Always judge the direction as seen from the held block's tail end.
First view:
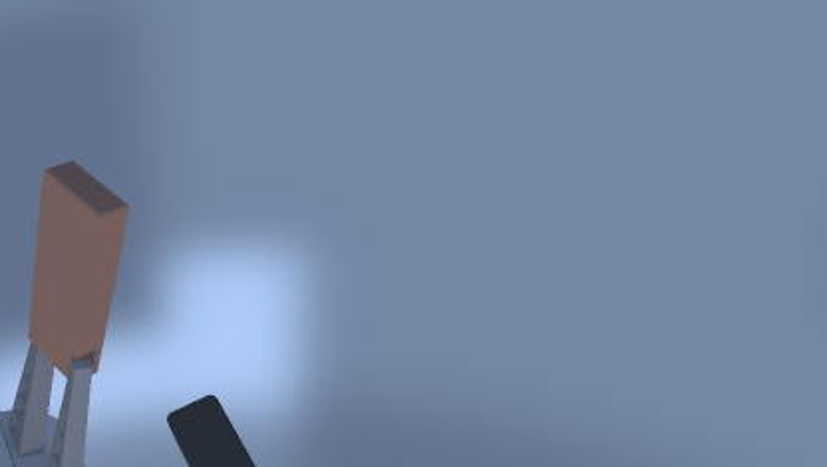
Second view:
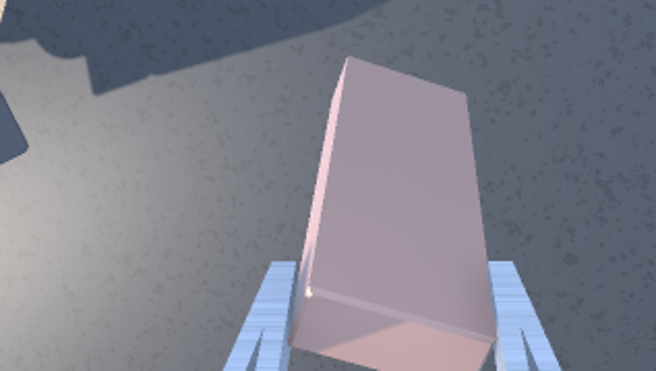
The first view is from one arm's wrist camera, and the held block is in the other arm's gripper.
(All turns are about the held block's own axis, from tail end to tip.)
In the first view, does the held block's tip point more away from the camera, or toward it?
toward

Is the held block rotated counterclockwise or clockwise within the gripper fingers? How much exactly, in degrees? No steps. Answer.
clockwise, 19°
